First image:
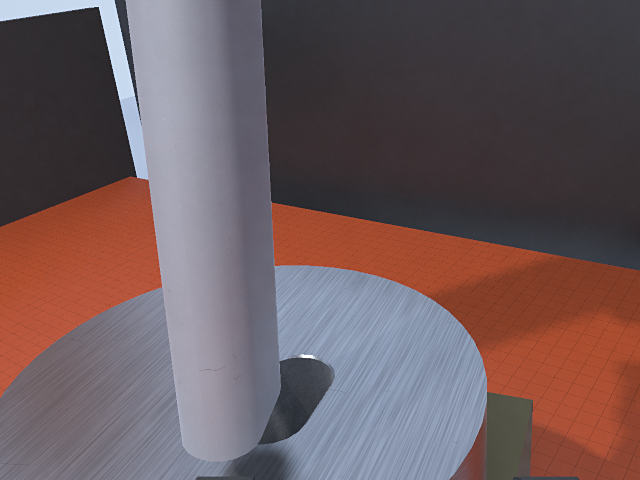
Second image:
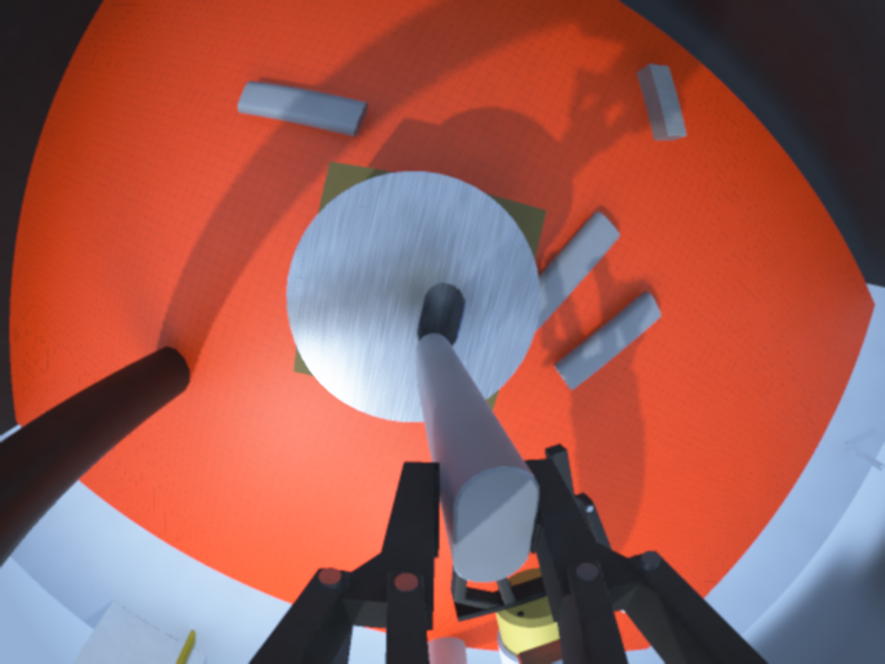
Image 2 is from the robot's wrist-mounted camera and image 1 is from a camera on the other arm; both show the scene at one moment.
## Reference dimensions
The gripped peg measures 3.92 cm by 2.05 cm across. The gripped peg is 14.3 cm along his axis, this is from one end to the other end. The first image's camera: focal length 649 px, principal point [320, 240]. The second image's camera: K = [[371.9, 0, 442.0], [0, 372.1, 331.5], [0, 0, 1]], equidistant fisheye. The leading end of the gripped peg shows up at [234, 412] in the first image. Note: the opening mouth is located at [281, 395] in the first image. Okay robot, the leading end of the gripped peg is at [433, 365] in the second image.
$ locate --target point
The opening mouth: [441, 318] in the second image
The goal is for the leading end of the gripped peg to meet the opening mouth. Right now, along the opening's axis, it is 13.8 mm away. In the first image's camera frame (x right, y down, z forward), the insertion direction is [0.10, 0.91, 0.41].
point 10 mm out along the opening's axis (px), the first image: [277, 368]
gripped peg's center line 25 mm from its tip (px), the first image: [227, 332]
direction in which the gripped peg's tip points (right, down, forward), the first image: [0.02, 0.92, 0.39]
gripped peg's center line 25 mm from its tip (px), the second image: [438, 379]
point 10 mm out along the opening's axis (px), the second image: [441, 322]
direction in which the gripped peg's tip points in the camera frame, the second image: [-0.13, -0.20, 0.97]
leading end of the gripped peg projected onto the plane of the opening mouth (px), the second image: [432, 358]
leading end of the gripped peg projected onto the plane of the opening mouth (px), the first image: [241, 452]

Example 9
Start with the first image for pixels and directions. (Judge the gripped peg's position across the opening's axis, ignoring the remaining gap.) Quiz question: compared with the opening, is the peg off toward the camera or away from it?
Toward it

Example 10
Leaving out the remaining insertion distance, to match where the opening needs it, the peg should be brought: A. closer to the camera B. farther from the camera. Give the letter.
B

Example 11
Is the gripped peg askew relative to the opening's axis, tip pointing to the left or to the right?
left

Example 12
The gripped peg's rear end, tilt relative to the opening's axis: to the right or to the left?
right

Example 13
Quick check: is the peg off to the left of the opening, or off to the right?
It's off to the left.

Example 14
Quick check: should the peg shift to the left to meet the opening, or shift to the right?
It should shift to the right.

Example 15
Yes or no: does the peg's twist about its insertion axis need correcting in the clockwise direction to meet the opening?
Yes

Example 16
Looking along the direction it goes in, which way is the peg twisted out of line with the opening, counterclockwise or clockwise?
It's twisted 13.0° counterclockwise out of line.

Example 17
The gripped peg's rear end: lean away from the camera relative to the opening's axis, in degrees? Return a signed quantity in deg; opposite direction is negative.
0.4

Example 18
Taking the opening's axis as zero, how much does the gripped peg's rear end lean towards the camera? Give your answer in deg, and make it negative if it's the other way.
-0.4
